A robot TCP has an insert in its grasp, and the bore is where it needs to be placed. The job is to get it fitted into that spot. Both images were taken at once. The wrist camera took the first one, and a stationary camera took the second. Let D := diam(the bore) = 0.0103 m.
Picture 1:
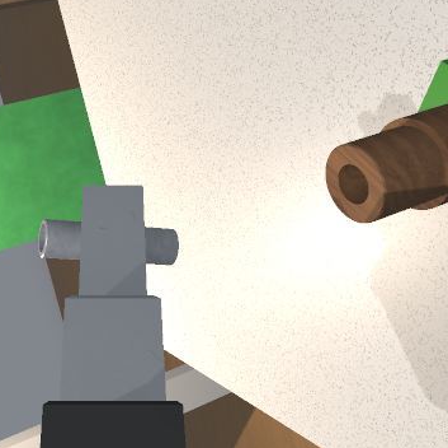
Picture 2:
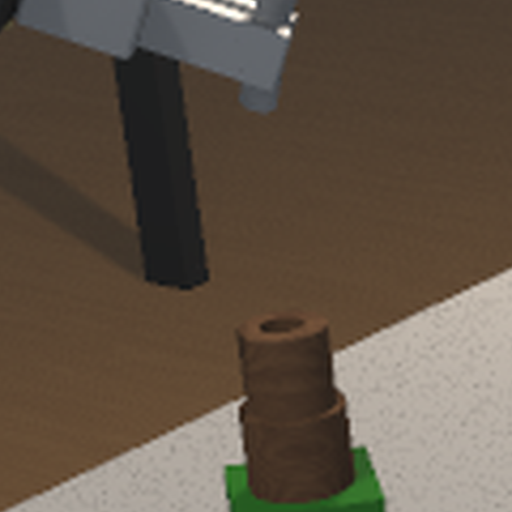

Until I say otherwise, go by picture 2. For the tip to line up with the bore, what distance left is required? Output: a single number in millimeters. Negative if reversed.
1
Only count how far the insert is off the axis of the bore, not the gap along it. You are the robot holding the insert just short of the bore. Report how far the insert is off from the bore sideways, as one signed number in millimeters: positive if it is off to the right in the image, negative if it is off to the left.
+1 mm
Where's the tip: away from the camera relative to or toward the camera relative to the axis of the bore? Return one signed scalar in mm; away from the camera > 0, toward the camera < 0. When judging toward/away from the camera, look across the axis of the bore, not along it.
2
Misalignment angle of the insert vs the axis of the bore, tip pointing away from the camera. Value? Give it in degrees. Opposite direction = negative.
14
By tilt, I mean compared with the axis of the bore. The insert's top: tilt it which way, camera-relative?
Away from the camera.
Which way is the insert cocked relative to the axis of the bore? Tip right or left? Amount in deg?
16° left
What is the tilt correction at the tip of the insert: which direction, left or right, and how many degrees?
Right, 16°
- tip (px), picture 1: (171, 247)
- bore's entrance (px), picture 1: (353, 184)
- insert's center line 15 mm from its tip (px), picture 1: (107, 242)
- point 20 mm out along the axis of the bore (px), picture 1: (287, 206)
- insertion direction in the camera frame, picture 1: [0.91, -0.27, 0.32]
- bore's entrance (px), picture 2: (282, 325)
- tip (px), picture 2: (257, 102)
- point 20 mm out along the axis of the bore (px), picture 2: (271, 240)
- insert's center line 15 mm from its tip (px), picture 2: (268, 41)
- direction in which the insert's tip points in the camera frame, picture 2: [-0.25, 0.79, 0.57]
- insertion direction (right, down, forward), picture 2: [0.06, 0.91, 0.41]
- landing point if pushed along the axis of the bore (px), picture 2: (286, 322)
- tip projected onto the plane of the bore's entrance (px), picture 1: (347, 186)
